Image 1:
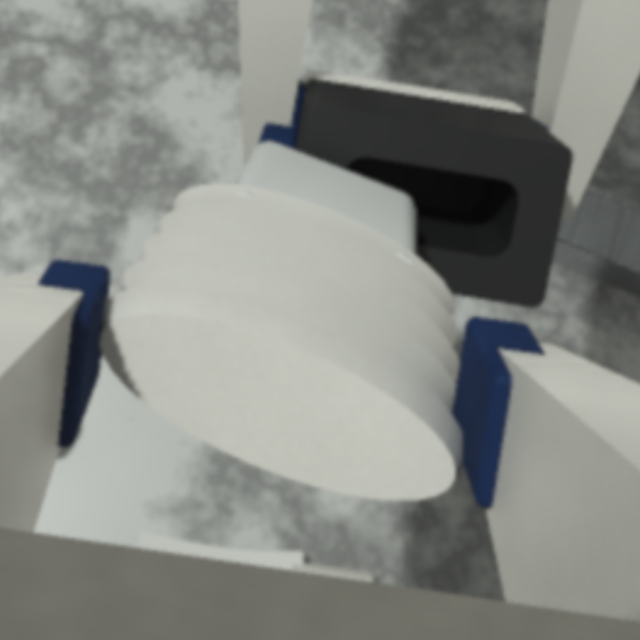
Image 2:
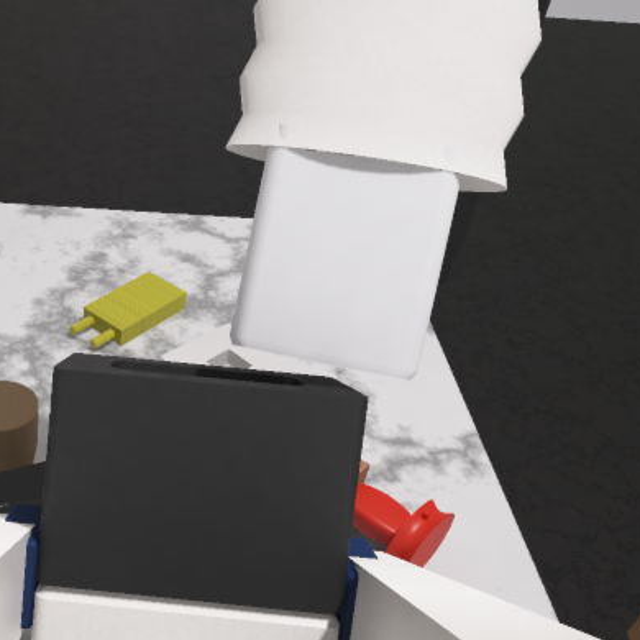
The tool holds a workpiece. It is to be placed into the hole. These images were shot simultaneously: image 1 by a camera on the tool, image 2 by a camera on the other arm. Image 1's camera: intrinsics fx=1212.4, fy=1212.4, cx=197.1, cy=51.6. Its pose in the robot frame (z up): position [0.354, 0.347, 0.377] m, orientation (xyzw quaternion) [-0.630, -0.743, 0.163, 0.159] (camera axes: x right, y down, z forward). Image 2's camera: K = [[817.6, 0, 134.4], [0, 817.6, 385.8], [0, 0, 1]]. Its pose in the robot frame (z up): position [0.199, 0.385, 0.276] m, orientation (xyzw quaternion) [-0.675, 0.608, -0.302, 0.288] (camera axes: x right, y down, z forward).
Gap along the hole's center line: 2.9 mm
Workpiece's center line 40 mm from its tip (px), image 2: [381, 74]
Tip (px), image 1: [325, 199]

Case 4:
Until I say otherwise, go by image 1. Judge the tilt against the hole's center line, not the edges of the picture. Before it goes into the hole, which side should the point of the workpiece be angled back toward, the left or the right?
It should be angled back toward the left.

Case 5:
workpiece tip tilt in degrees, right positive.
6
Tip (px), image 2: [319, 362]
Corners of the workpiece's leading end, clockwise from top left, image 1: [262, 137], [415, 197], [389, 261], [238, 201]
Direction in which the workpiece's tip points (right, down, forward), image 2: [-0.19, 0.98, 0.07]
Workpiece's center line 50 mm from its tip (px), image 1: [295, 322]
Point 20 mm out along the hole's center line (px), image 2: [220, 228]
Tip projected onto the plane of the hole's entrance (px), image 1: [324, 194]
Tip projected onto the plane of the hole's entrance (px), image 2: [316, 382]

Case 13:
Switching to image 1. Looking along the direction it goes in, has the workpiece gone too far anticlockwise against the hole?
No

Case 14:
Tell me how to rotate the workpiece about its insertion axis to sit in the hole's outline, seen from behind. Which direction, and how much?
Counterclockwise, 11 degrees

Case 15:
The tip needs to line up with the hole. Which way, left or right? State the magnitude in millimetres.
Right, 15.6 mm

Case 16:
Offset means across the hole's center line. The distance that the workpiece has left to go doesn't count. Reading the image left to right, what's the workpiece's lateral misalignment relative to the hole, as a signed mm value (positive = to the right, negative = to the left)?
-15.6 mm

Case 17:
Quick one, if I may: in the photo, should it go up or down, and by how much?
Down, 1.7 mm

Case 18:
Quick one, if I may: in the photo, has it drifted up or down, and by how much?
Up, 1.7 mm
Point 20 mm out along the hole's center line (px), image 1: [446, 243]
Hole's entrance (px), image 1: [427, 207]

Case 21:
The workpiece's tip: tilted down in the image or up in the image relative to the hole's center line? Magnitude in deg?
Up, 2°

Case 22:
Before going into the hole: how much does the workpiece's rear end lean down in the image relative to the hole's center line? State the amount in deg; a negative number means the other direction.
+2
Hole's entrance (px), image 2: [206, 372]

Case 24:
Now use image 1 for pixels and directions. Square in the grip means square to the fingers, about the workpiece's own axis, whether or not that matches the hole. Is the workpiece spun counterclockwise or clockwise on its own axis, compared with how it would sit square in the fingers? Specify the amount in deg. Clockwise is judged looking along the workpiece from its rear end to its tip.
Clockwise, 13°

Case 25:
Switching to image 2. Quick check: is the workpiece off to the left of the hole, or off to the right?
It's off to the right.

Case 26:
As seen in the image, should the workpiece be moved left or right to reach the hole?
Left
